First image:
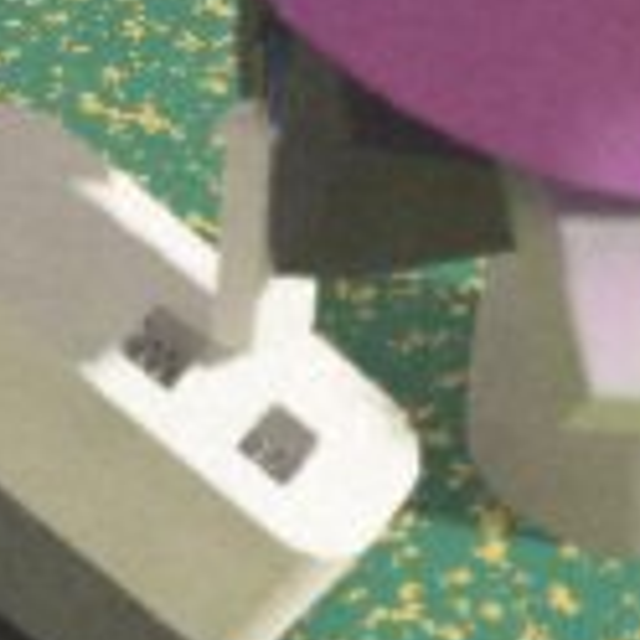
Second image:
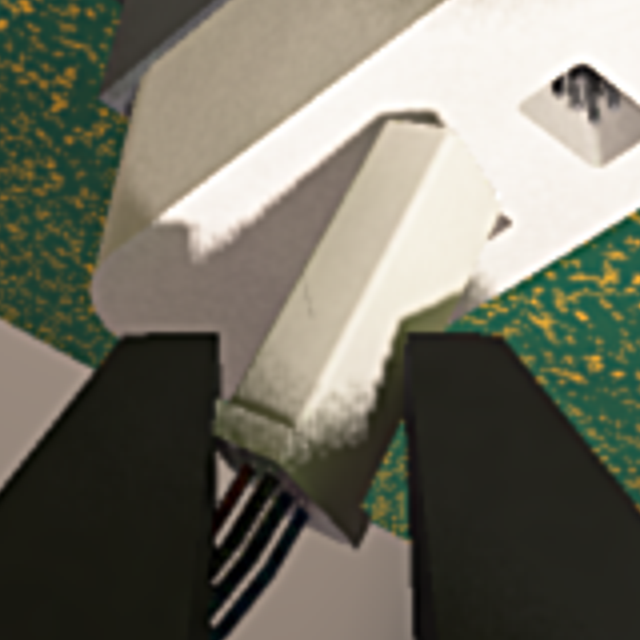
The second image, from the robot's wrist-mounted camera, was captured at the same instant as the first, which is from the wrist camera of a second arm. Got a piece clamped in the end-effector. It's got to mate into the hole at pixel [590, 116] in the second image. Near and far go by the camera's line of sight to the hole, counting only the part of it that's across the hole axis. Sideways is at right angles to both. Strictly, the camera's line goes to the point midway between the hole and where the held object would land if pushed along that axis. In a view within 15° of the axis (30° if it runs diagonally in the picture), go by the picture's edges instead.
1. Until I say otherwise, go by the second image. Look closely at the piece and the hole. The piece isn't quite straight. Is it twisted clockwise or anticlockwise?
clockwise

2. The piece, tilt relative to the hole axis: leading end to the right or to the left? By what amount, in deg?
Right, 28°

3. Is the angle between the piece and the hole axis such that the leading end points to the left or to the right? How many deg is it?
Right, 28°

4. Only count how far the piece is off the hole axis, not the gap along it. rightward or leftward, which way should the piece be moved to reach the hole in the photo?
rightward

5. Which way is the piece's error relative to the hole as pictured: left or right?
Left

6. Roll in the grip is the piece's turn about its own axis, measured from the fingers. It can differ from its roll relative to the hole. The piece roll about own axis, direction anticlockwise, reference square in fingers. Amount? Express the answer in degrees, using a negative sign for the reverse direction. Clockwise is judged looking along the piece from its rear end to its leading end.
33

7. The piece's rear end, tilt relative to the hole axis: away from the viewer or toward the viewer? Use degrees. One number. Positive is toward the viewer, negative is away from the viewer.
-12
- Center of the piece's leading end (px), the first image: (259, 337)
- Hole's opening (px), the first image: (279, 443)
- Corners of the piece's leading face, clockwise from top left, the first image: (207, 338), (267, 312), (311, 336), (252, 363)
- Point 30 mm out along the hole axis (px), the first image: (424, 276)
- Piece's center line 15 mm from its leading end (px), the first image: (272, 206)
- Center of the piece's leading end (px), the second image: (445, 160)
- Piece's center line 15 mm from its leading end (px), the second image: (350, 346)
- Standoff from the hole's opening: 3.2 mm
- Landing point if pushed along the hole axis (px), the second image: (444, 127)
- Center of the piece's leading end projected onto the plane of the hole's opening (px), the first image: (246, 354)
